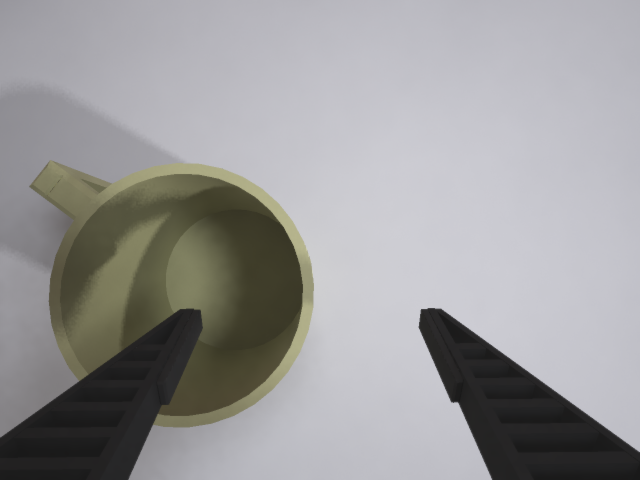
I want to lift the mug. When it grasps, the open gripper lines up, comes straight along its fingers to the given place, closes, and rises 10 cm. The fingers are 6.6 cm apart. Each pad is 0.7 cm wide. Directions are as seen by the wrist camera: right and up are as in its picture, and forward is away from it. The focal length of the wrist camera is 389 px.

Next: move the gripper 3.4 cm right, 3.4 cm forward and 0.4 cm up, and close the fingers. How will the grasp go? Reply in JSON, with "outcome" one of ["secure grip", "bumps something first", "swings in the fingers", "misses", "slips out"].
{"outcome": "bumps something first"}
